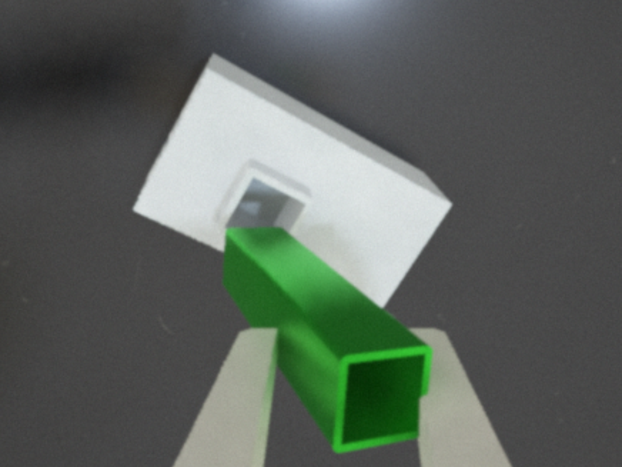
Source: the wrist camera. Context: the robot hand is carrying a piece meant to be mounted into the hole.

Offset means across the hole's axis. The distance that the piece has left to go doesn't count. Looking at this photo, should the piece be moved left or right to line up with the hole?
It should be moved right.

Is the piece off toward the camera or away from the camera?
away from the camera

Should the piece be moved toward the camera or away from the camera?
toward the camera

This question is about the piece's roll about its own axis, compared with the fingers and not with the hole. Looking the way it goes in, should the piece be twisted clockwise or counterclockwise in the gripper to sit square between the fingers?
It should be twisted counterclockwise in the gripper.

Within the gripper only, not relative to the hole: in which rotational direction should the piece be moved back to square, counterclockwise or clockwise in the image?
Counterclockwise

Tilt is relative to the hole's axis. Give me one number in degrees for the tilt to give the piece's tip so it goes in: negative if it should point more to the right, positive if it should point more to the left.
-15°

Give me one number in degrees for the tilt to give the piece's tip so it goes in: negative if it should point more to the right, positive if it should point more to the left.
-15°

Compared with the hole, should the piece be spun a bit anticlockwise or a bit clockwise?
clockwise

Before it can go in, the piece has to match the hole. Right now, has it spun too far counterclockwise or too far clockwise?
counterclockwise

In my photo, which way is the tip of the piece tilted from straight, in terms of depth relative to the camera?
Away from the camera
